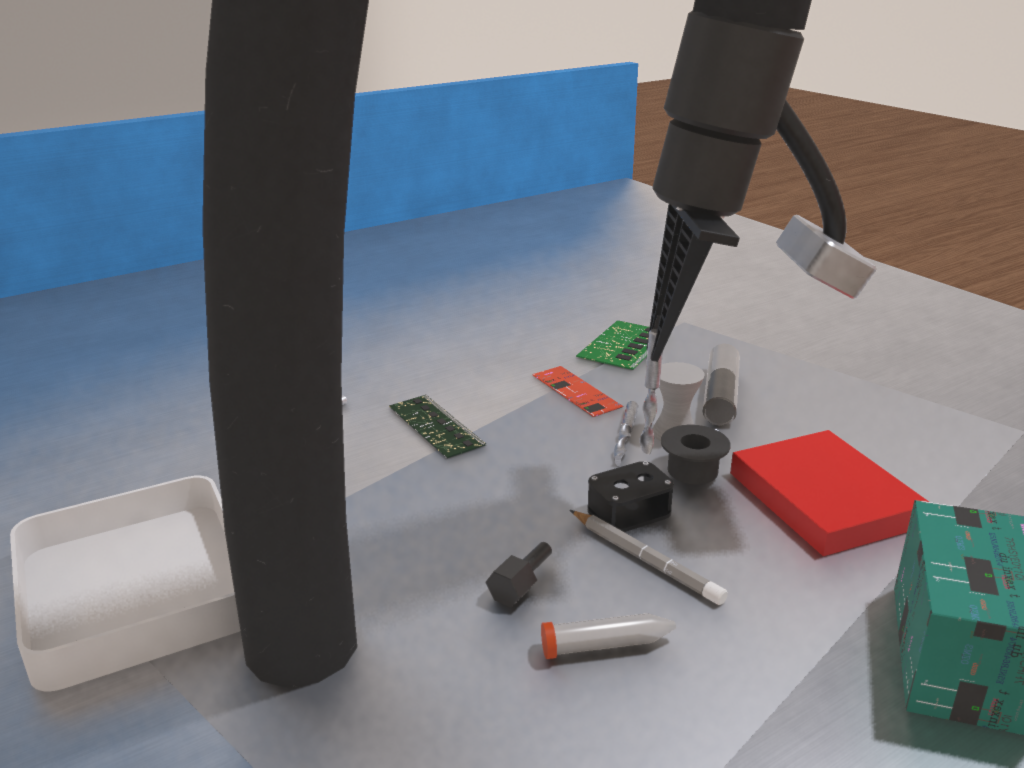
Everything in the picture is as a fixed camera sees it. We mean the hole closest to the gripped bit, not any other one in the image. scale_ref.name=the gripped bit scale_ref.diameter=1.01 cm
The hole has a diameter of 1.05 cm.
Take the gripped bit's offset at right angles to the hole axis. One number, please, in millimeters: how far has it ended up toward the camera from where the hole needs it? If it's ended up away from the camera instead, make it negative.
-3.7 mm
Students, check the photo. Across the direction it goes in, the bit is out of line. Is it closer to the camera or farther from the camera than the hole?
Farther
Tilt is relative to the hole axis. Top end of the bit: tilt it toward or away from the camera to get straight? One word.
toward
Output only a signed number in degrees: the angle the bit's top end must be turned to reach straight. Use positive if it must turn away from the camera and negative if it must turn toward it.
-2.7
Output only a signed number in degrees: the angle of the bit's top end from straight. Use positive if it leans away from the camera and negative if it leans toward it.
2.7
